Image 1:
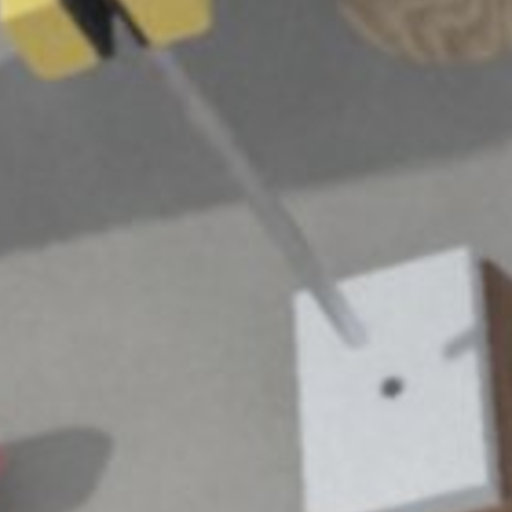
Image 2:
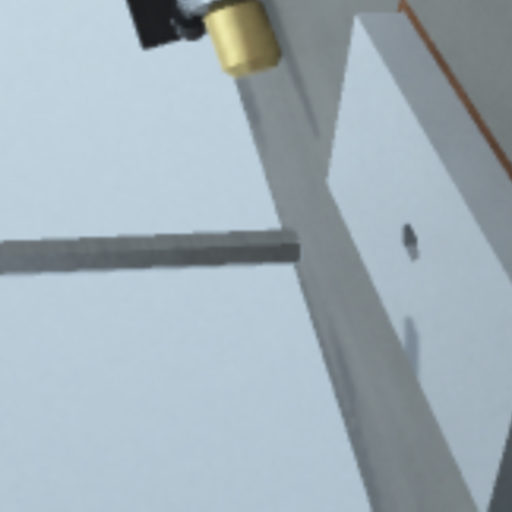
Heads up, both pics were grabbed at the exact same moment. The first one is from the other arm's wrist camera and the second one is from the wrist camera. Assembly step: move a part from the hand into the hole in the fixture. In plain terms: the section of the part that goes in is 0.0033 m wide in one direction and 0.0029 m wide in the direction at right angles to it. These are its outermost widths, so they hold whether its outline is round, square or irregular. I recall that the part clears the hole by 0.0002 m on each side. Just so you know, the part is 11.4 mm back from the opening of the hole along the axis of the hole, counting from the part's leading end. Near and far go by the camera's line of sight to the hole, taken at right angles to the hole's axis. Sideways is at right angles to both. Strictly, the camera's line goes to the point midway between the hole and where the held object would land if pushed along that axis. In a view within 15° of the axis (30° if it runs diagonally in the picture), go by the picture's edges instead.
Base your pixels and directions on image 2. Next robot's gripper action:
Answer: It's lined up and straight, so guide it straight in.
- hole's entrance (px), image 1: (392, 387)
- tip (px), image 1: (358, 339)
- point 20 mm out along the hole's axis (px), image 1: (332, 300)
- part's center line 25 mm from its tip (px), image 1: (277, 223)
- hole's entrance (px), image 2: (410, 242)
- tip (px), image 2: (296, 246)
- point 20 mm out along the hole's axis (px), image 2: (211, 250)
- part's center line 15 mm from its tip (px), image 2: (146, 252)
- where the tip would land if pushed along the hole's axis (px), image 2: (410, 241)
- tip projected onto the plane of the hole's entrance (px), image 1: (392, 387)
